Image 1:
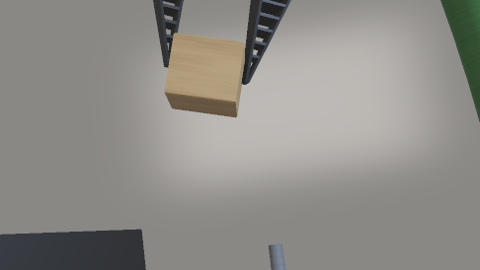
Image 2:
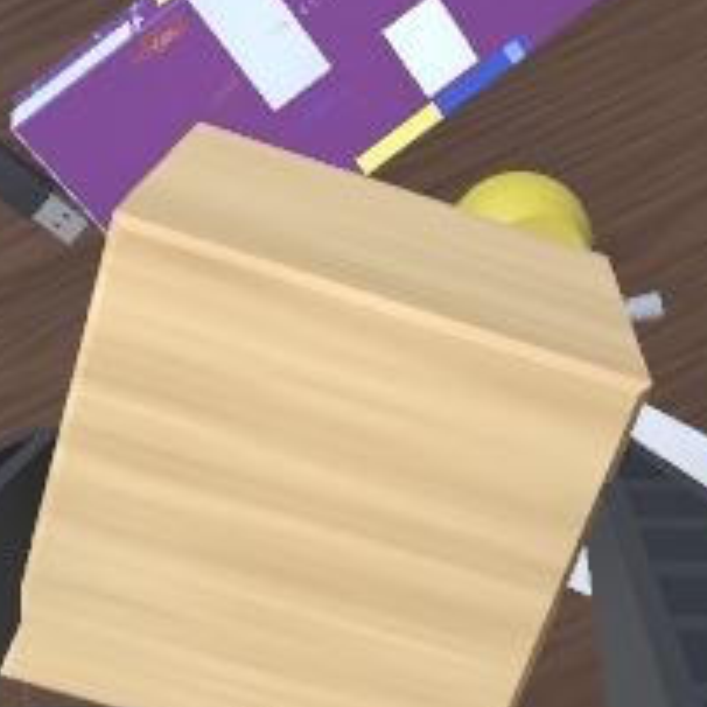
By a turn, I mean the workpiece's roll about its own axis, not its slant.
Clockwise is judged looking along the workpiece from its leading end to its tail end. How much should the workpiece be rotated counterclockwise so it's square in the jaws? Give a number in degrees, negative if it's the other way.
-19
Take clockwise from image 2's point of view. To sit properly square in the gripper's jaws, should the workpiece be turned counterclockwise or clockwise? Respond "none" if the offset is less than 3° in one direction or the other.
Counterclockwise
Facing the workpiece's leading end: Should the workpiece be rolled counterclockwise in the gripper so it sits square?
No
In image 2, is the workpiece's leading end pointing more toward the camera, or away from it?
Away
